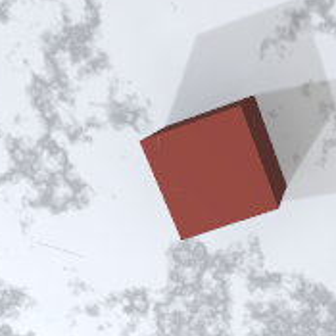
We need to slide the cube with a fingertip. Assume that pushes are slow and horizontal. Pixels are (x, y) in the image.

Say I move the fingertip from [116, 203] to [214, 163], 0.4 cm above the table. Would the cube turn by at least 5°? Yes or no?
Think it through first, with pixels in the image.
In the image, it goes mostly right.
The center of mass is at [218, 165]. Projected to the push's height, it's at [225, 158].
The push's line passes through the center of mass.
Pushing right, through the center of mass, slides it with almost no turn.
Answer: No
